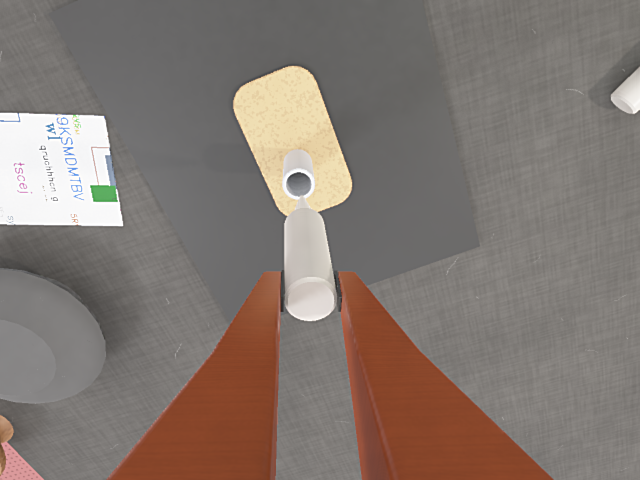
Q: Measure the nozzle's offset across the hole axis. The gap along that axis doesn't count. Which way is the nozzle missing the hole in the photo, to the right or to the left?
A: It's missing it to the right.

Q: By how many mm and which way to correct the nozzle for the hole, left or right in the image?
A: 1.0 mm left

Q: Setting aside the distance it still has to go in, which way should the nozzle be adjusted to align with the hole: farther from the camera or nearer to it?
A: Nearer

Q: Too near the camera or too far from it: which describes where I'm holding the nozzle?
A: Too far from it.

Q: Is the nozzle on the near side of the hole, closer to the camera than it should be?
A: No
